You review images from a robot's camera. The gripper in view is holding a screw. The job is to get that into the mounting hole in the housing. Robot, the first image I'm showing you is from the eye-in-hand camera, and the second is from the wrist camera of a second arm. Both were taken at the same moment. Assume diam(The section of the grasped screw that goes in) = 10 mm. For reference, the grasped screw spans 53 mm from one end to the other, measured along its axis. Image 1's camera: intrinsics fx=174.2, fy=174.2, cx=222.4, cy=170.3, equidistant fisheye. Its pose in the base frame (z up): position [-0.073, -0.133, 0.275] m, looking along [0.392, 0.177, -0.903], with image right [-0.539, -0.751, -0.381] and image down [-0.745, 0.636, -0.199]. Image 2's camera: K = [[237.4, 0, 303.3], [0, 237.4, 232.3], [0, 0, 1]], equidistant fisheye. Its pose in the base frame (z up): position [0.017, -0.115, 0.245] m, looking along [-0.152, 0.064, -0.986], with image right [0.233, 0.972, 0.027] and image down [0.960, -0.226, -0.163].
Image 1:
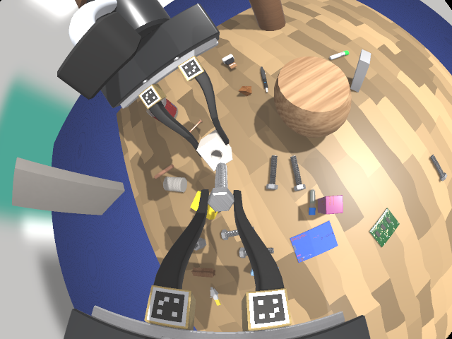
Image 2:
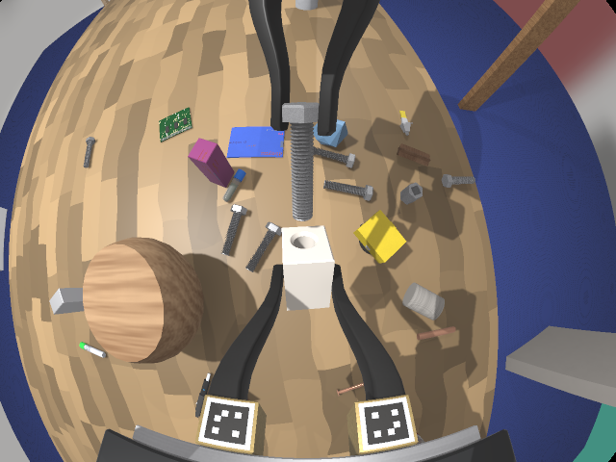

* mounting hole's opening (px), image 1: (216, 156)
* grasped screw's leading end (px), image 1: (221, 167)
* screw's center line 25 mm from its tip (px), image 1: (221, 181)
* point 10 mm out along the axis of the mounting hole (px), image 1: (215, 160)
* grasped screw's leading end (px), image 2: (302, 216)
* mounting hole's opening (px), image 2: (304, 239)
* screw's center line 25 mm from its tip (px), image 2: (302, 167)
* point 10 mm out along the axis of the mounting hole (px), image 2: (304, 221)
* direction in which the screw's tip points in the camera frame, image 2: [0.00, 0.81, 0.59]
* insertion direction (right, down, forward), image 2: [0.00, 0.81, 0.59]
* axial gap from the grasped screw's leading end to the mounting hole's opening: 7.5 mm
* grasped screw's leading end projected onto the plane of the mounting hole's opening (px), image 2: (302, 228)
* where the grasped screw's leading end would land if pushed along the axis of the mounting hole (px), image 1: (221, 163)
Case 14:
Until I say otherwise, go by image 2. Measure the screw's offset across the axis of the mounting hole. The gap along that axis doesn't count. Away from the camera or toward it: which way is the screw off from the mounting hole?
away
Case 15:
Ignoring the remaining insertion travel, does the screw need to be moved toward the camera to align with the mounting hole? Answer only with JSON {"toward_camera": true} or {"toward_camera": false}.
{"toward_camera": true}
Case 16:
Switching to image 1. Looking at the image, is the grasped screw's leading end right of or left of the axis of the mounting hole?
right
